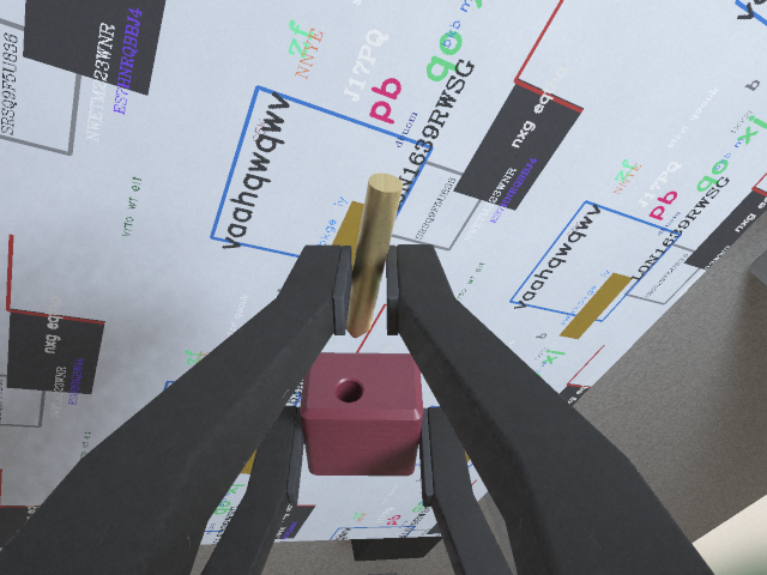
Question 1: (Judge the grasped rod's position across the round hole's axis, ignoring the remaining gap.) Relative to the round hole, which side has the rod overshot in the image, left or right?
Right
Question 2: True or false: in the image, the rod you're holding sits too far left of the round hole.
False
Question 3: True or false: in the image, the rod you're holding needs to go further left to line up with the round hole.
True
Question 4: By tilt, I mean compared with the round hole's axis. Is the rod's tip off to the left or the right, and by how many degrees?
The left, 8°
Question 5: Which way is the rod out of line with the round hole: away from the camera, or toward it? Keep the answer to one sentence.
It is out of line away from the camera.
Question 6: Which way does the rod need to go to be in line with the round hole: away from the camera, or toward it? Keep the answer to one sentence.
It needs to go toward the camera.
